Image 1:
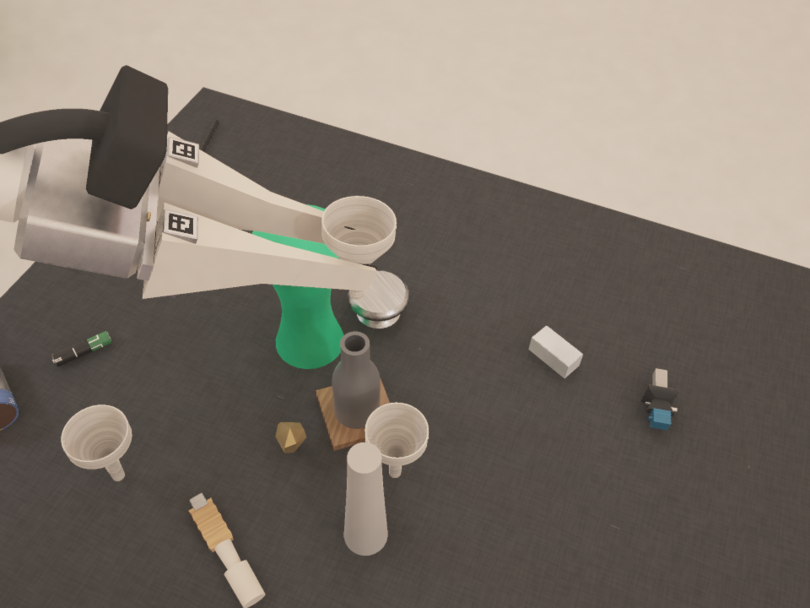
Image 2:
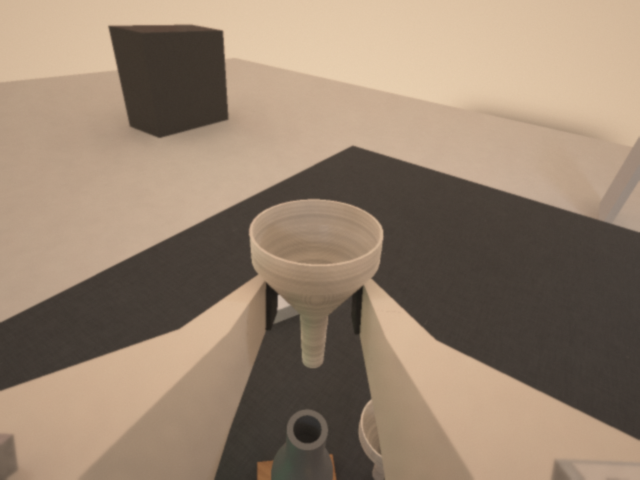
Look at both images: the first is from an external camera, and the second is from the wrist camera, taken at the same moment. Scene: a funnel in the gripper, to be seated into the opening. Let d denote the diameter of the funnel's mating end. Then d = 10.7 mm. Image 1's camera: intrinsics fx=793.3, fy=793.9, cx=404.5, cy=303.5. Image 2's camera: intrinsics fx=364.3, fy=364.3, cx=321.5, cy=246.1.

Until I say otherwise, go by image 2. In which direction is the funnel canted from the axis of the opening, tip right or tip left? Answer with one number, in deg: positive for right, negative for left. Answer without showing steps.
3.2
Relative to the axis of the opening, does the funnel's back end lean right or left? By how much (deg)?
3.2° left
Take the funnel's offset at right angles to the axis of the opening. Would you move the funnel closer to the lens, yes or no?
Yes
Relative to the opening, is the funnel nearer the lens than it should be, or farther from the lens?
Farther
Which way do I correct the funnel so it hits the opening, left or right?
right
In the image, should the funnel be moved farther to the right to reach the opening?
Yes
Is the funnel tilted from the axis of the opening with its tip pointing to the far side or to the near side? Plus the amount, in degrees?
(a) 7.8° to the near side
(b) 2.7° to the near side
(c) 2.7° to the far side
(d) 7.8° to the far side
b
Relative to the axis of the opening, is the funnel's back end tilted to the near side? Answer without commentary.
no
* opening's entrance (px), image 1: (354, 343)
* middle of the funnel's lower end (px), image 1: (356, 294)
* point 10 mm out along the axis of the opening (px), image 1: (354, 334)
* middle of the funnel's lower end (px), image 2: (312, 359)
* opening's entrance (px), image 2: (307, 428)
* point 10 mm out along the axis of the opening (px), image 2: (308, 417)
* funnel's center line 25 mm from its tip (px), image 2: (314, 313)
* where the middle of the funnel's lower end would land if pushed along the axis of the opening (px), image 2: (305, 424)
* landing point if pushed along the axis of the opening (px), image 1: (357, 341)
